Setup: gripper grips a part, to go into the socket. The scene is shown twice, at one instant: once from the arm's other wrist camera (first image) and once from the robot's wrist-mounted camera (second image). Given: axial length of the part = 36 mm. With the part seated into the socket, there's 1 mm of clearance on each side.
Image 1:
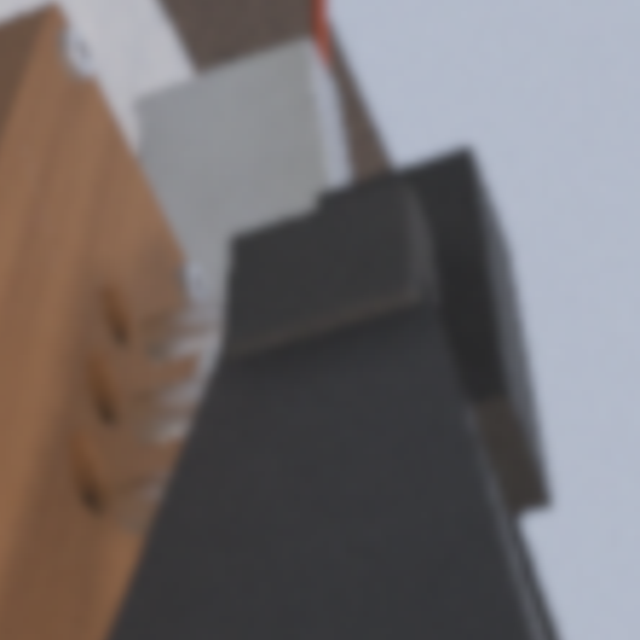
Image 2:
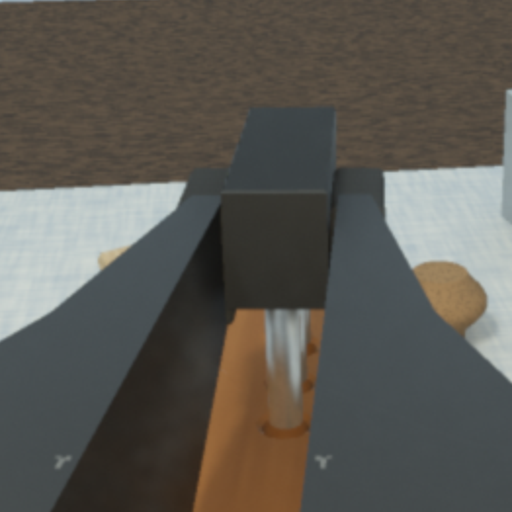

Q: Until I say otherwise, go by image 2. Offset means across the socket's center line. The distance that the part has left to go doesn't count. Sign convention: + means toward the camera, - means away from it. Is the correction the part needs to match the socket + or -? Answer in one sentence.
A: The correction is -.

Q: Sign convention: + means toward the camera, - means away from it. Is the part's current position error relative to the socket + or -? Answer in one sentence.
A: The error is +.

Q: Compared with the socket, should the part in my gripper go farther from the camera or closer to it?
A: It should go farther from the camera.
